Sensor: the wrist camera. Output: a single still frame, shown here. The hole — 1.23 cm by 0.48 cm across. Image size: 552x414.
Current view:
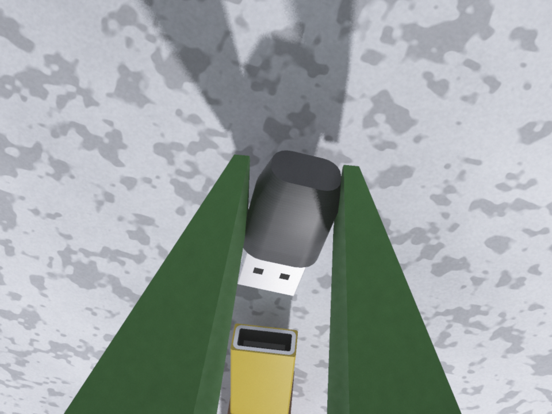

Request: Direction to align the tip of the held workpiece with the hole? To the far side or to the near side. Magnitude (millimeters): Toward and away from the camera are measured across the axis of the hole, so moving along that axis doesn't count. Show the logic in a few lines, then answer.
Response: Leading end at [266, 281], hole at [264, 339]
Gap along the axis ≈ 21.9 mm
Pushed straight in, it lands at [262, 344]
Its miss has a component of 4.3 px to the near side
Scale that way ≈ 3.67 px/mm
Offset = 4.3 / 3.67 = 1.2 mm
Final answer: 1.2 mm to the far side
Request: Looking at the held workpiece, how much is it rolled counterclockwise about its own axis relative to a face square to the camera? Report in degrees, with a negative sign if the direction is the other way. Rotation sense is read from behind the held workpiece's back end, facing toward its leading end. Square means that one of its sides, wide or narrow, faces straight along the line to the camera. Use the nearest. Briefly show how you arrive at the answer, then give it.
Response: Across its leading end, its midline runs from [237, 275] to [294, 287]
Square to the camera, that would run from [238, 271] to [294, 291]
So it's rolled about 10° counterclockwise
Final answer: 10
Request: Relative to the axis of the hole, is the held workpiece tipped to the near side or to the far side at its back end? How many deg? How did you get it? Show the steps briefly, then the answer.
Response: If it were straight, the held workpiece would be seen about 40° from end-on
It's seen about 38° from end-on
Its back end leans 40 - 38 = 2° to the near side, so its leading end points to the far side
Final answer: 2° to the near side
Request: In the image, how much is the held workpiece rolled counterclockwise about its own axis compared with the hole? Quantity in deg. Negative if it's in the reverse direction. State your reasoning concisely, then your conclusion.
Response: Across its leading end, its midline runs from [237, 275] to [294, 287]
Matched to the hole, that would run from [237, 275] to [294, 288]
So it's rolled about 1° counterclockwise
Final answer: 1
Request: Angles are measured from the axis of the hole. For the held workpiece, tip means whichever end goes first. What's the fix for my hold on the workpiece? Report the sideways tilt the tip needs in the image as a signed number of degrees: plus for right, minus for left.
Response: 10°
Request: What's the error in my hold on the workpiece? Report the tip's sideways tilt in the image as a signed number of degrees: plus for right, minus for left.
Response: -10°
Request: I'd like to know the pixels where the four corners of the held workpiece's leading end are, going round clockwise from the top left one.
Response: [239, 267], [295, 279], [294, 296], [236, 284]
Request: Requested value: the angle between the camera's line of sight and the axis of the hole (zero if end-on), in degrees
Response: 35
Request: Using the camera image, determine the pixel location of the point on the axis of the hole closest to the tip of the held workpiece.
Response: [269, 277]
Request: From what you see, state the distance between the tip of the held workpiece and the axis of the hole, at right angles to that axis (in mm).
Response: 1.3
